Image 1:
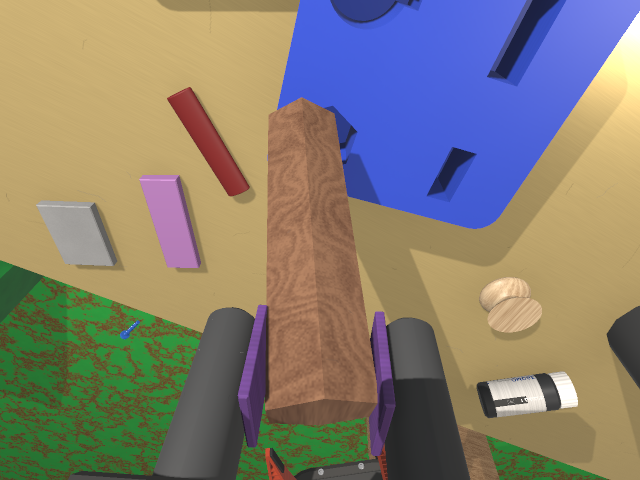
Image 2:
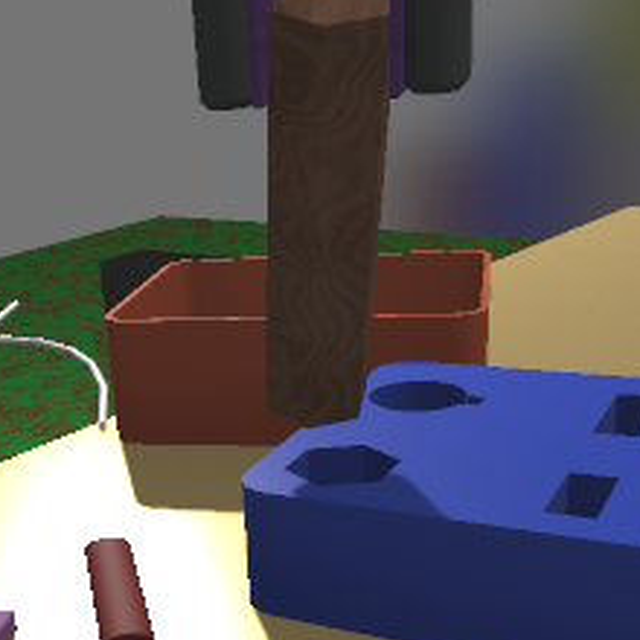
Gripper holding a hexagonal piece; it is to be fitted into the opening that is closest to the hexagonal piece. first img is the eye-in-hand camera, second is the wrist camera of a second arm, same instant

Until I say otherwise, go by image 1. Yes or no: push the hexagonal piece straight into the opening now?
No. Swing the hexagonal piece's tail end 9° left and 17° closer to the camera, pivoting on its tip. Twist it 14° clockwise, as seen from its tail end. Shift the hexagonal piece 9.5 mm right and 9.3 mm farther from the camera. Then guide it straight in.

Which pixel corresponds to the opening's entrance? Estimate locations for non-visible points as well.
[322, 140]

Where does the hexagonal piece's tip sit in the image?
[301, 129]

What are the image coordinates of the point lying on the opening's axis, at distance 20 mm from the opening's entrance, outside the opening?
[321, 158]

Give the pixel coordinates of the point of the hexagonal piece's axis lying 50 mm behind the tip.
[308, 228]

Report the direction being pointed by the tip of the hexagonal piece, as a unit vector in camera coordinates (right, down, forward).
[-0.06, -0.81, 0.59]

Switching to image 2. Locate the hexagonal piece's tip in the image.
[316, 396]

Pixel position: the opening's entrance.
[342, 464]

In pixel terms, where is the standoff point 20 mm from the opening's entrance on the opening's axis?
[340, 395]

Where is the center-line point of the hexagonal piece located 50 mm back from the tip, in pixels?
[323, 234]

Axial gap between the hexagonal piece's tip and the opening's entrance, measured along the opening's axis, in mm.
15.9 mm

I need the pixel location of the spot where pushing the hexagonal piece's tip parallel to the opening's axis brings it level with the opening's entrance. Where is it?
[318, 450]

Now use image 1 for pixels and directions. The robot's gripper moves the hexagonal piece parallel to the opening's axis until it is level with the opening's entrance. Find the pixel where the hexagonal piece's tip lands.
[304, 116]

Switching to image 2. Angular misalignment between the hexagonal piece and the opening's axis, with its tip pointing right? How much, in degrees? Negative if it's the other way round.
-4

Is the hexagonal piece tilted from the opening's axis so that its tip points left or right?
Left

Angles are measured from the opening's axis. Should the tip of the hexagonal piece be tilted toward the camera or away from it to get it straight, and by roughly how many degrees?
Toward the camera, 19°

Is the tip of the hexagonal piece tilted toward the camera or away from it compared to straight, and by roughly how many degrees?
Away from the camera, 19°
